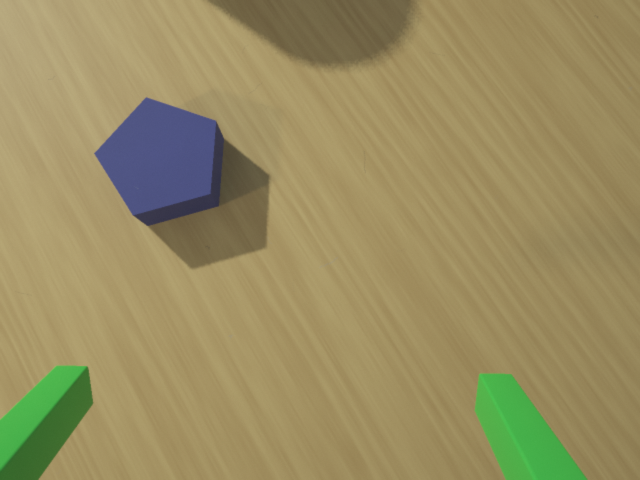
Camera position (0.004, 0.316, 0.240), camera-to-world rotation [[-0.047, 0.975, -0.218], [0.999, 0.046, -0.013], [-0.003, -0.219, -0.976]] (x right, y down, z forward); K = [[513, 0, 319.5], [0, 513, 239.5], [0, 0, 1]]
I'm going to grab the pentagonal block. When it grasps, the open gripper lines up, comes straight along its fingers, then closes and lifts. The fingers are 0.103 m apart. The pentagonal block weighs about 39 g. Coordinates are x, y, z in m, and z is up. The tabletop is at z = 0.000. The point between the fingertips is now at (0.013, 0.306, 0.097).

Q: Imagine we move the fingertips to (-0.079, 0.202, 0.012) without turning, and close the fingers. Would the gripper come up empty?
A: Yes.
